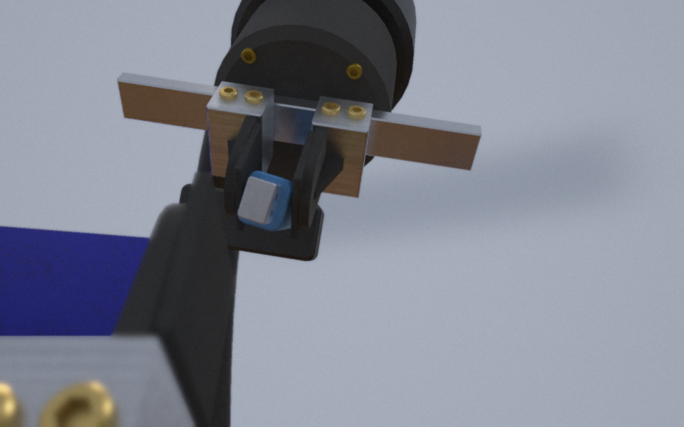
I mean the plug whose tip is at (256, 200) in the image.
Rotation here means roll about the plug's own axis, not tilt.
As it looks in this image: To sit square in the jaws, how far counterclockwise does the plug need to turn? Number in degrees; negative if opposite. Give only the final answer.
8

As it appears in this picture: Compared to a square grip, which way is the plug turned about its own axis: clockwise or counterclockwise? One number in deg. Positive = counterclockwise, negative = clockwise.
-8
